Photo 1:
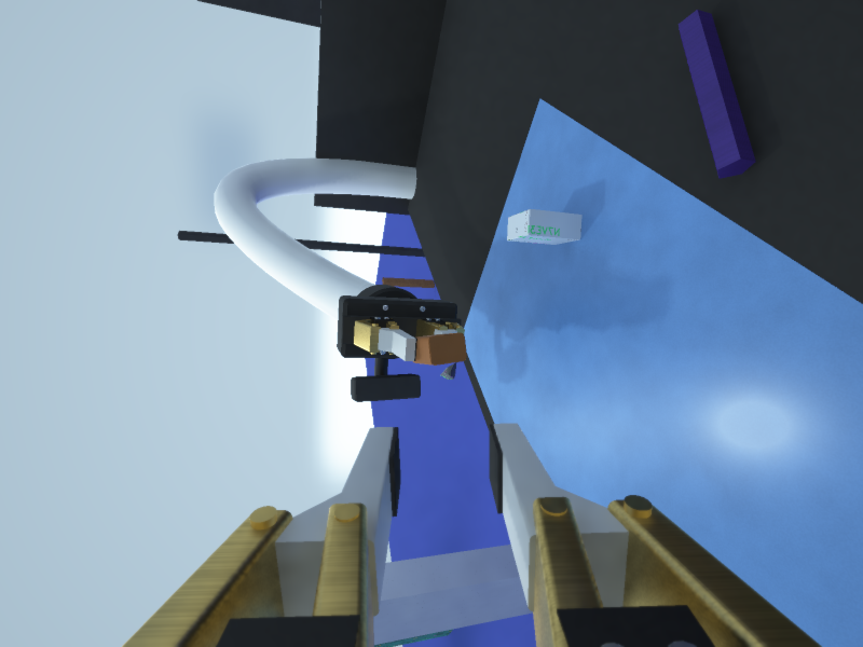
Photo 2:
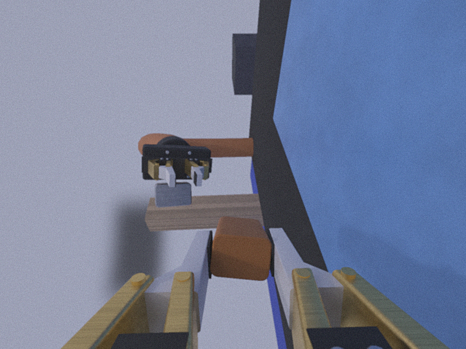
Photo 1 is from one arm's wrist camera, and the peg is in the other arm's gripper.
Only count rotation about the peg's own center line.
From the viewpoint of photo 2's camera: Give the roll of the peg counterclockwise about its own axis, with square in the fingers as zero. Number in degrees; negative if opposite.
-7
